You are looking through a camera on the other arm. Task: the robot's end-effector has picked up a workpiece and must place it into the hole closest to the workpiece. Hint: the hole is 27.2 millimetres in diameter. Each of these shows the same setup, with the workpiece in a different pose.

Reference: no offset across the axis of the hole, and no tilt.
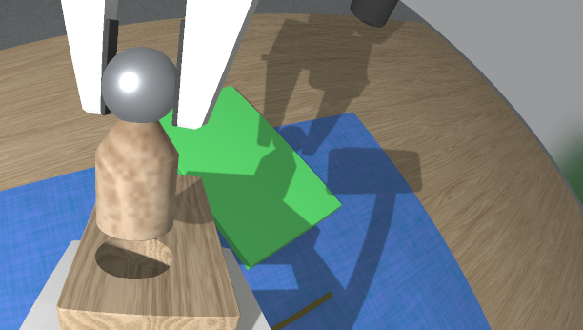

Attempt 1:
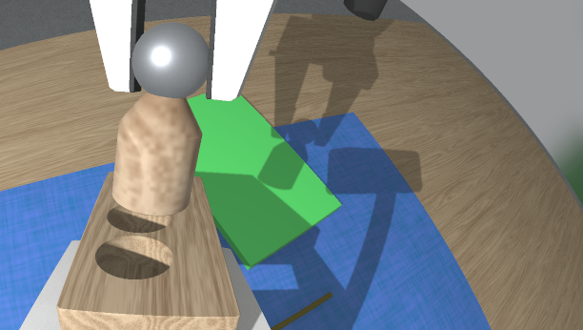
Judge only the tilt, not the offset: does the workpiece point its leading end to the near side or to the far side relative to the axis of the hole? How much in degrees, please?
3° to the far side

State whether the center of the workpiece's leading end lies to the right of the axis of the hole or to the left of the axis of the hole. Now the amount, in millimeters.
4.9 mm right
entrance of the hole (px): [134, 255]

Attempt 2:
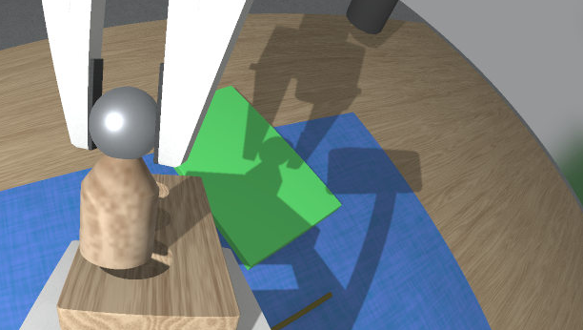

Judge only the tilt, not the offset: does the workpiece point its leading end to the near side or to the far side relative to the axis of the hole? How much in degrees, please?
4° to the near side

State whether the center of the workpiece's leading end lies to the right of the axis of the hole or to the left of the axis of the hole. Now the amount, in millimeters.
6.3 mm left
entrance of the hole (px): [134, 255]

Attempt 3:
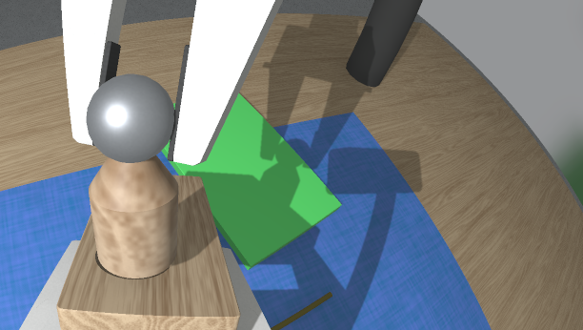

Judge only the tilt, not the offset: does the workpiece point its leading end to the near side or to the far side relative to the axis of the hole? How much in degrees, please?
8° to the far side

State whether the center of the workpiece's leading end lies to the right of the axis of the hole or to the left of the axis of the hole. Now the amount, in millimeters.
0.9 mm right
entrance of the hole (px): [134, 255]

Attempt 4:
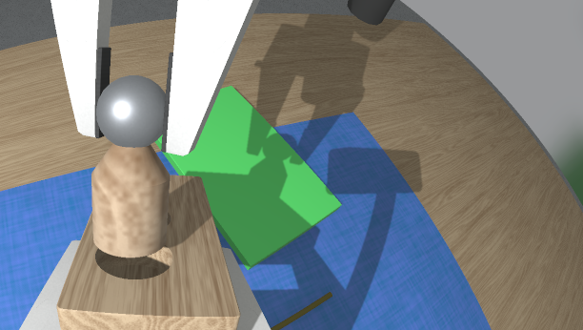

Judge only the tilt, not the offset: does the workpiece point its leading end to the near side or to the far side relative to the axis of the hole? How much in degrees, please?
2° to the near side

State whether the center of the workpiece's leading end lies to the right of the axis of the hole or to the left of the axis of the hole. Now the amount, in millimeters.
1.6 mm left
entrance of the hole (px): [134, 255]
